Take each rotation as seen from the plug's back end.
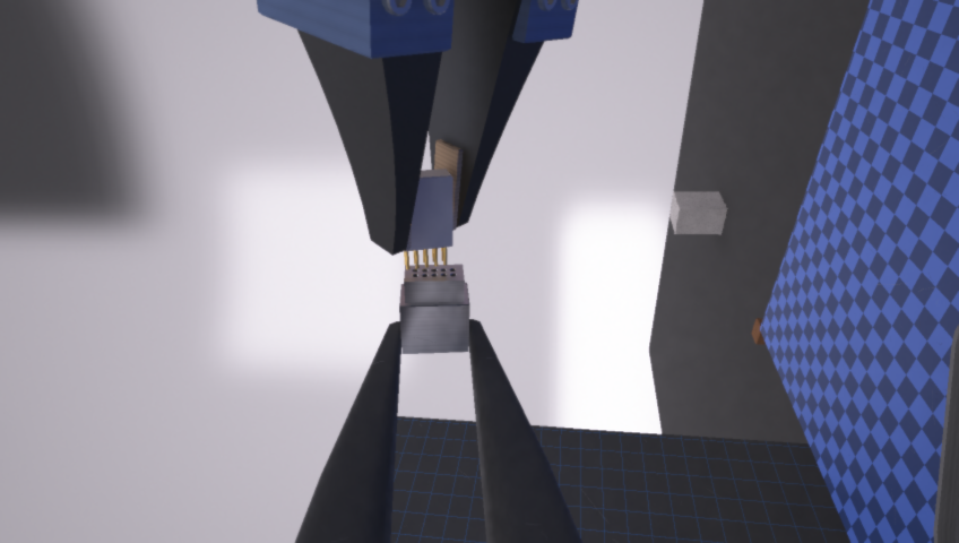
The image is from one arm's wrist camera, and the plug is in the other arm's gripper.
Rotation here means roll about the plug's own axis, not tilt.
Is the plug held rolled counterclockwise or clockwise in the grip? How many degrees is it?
31 degrees clockwise

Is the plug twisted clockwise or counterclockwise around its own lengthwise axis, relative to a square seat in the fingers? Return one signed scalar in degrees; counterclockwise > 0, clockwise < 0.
-31
